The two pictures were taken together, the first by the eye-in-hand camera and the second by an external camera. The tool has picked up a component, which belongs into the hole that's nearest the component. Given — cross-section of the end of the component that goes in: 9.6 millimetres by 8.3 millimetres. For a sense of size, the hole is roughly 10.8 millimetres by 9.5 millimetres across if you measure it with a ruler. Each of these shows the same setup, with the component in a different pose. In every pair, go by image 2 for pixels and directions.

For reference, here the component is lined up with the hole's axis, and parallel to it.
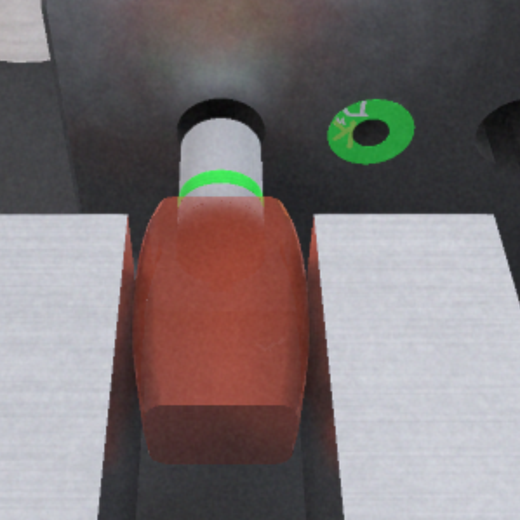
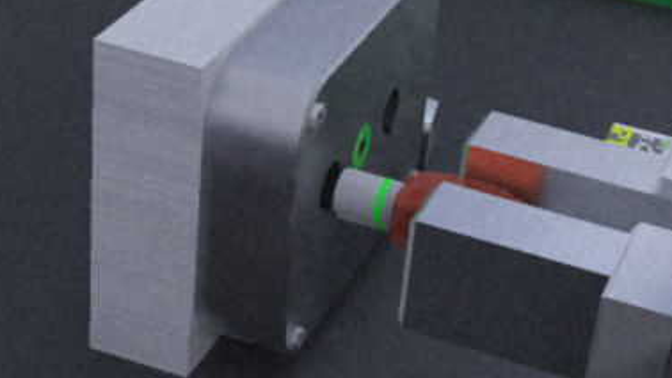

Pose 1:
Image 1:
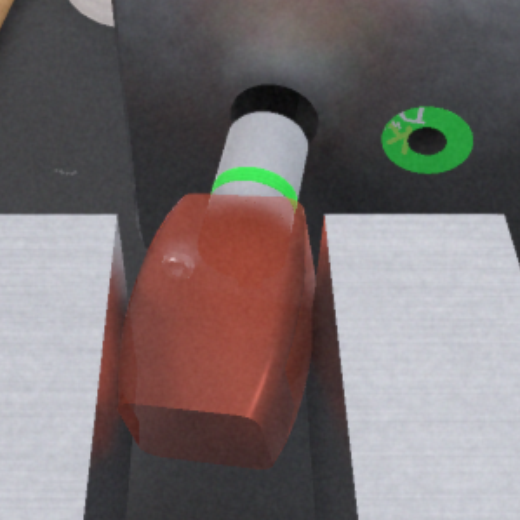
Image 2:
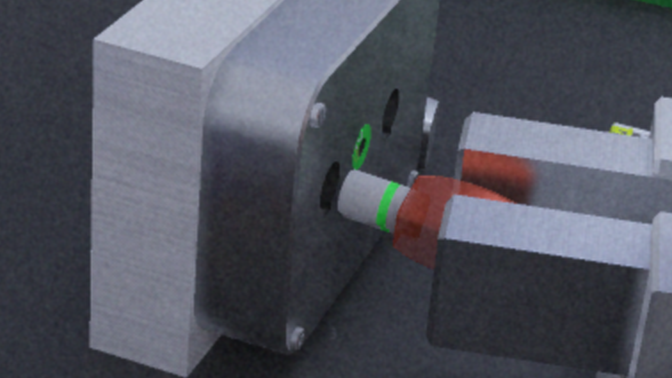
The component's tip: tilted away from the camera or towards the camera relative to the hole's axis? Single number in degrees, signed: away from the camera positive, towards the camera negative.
-2
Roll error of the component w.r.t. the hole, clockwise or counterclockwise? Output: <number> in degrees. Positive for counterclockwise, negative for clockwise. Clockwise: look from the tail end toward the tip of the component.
10
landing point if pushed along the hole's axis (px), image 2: (329, 186)

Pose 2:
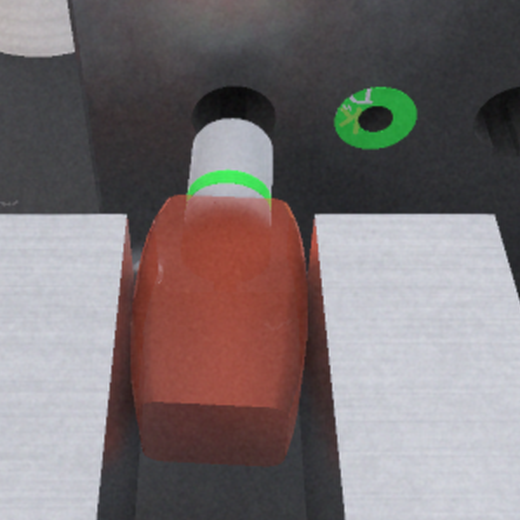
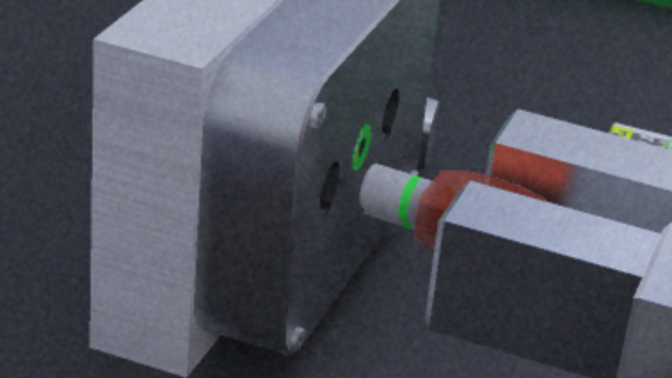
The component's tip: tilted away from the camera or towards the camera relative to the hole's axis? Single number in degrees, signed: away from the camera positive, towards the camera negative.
3
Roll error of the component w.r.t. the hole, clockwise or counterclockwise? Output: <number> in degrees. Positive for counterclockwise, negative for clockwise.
0
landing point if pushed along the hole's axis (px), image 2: (330, 174)

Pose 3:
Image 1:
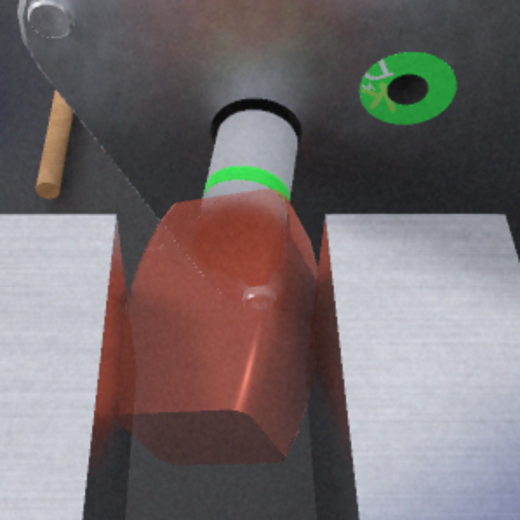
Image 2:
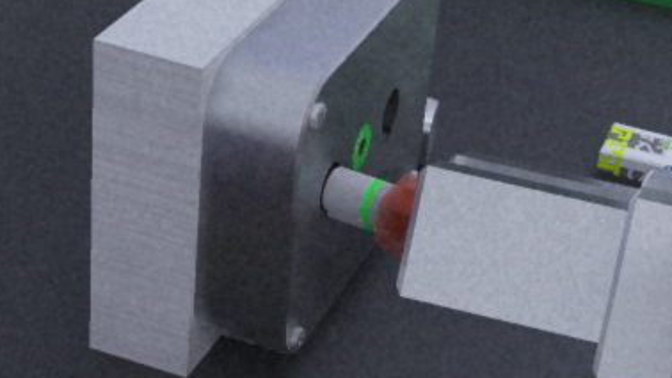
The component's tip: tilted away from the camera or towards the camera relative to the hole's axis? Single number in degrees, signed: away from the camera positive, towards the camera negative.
4
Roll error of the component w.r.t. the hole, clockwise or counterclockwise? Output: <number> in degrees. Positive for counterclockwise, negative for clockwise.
-2
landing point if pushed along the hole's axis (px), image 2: (330, 187)
